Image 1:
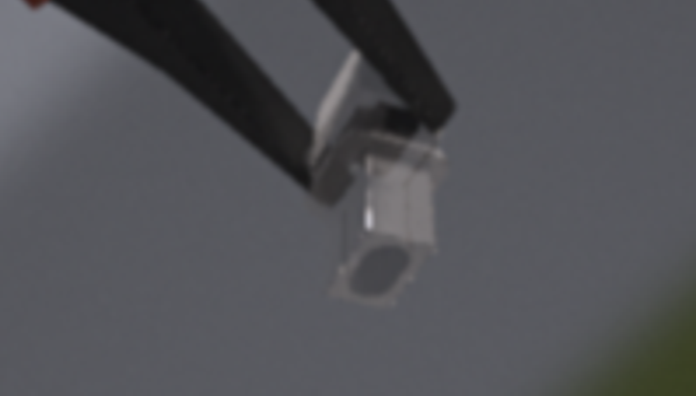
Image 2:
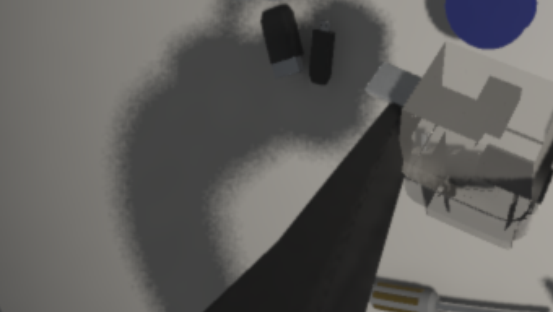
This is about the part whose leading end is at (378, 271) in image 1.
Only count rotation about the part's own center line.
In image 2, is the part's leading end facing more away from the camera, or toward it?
away
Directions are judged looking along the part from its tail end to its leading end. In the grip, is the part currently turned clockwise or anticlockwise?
clockwise
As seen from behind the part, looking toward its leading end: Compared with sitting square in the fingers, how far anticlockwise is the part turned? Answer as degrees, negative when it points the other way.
-20
